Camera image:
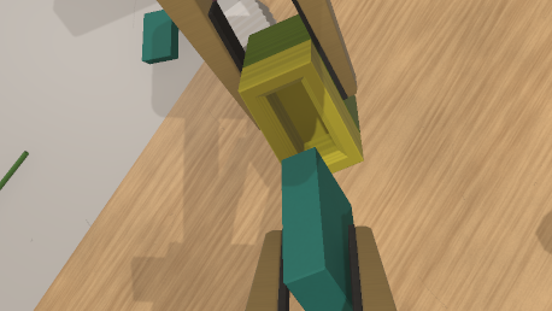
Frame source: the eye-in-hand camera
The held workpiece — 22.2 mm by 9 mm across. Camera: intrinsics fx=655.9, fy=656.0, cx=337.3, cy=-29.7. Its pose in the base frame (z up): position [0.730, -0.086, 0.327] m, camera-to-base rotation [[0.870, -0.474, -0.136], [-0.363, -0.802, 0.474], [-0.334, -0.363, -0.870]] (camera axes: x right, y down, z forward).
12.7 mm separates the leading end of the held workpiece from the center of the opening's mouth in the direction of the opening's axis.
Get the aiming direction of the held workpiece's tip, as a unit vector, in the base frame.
[0.02, 0.82, -0.57]
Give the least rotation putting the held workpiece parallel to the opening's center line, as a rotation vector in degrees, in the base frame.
[-8, 1, 1]
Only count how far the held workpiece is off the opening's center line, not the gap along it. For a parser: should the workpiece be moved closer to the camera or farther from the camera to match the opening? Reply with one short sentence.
It should be moved closer to the camera.
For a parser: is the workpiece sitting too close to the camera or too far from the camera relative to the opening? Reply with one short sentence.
It is too far from the camera.
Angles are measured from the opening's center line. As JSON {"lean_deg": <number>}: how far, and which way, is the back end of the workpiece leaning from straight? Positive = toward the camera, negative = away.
{"lean_deg": -7}
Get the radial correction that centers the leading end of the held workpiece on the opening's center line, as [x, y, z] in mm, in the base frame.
[0.5, 5.6, 6.1]
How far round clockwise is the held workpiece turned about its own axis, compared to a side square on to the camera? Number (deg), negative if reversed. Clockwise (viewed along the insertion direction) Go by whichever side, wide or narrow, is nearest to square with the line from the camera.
-21
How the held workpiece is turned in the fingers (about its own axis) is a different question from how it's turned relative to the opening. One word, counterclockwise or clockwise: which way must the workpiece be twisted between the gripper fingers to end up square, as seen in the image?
clockwise
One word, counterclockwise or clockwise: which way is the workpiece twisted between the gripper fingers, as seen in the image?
counterclockwise
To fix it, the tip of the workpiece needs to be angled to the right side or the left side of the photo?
It needs to be angled to the right side.
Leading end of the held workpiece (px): [317, 182]
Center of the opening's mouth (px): [302, 127]
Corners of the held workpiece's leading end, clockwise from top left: [281, 159], [315, 145], [351, 204], [319, 216]
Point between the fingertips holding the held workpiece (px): [319, 240]
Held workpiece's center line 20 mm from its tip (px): [322, 249]
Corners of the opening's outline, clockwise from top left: [264, 100], [301, 84], [338, 154], [304, 168]
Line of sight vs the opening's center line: 34°
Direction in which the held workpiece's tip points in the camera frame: [-0.09, -0.46, 0.88]
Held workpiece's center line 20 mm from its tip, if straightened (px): [318, 241]
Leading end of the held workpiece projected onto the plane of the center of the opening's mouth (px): [316, 151]
